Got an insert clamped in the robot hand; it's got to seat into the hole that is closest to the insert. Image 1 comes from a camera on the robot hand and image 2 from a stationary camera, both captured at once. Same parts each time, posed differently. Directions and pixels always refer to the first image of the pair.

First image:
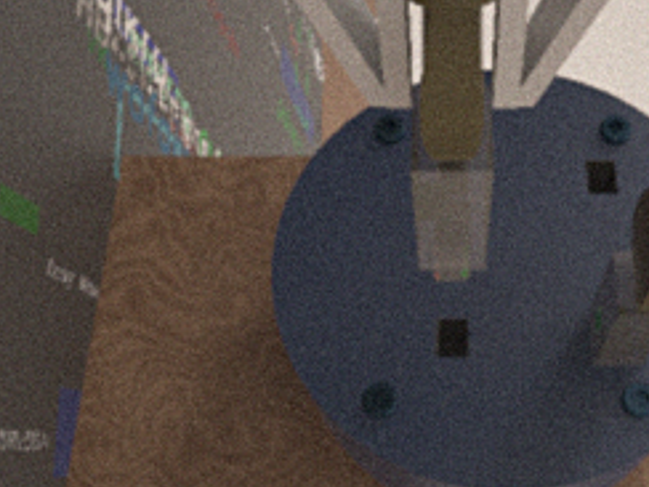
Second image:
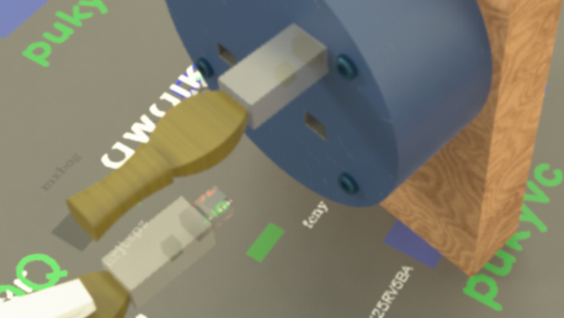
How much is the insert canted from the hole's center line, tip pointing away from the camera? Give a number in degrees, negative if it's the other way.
0

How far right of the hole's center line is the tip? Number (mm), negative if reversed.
0.0

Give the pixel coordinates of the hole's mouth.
[452, 337]

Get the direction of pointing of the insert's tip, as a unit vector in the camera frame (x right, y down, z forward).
[0.00, 0.35, 0.94]

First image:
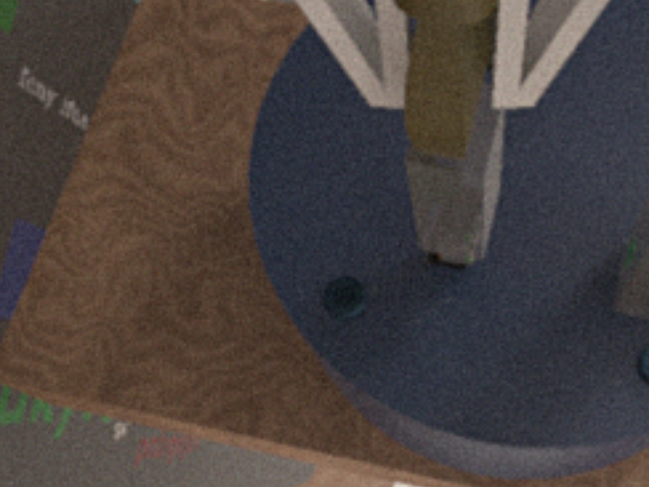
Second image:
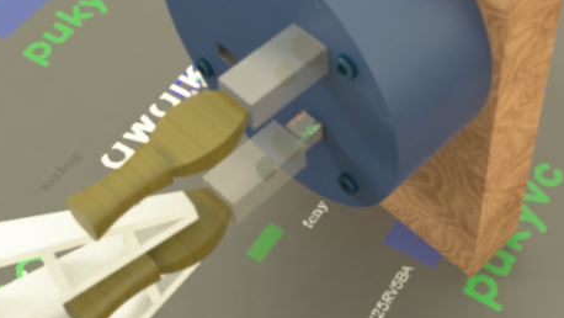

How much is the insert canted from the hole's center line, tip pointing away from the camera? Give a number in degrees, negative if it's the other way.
0

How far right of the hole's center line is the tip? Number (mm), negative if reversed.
1.6

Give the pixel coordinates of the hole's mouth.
[449, 242]

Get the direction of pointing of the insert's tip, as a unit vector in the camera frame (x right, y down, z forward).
[0.03, 0.28, 0.96]

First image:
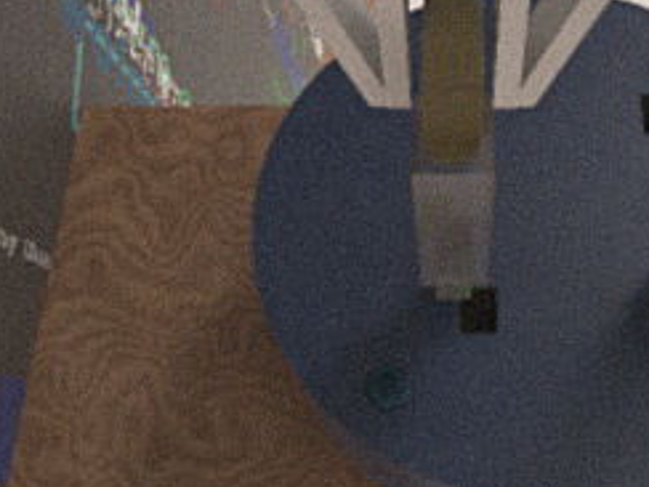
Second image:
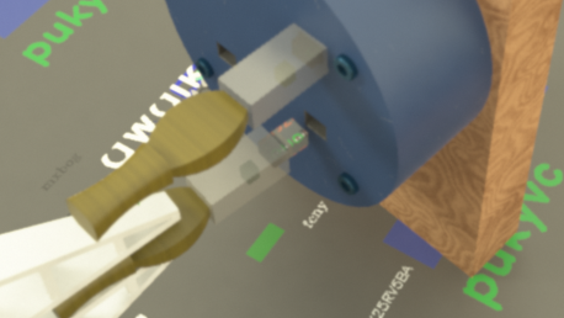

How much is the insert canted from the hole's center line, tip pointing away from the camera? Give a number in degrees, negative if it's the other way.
-5

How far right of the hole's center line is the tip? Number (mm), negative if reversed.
-3.5

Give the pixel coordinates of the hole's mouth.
[477, 309]

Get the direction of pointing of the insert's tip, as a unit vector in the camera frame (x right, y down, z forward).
[0.01, 0.42, 0.91]
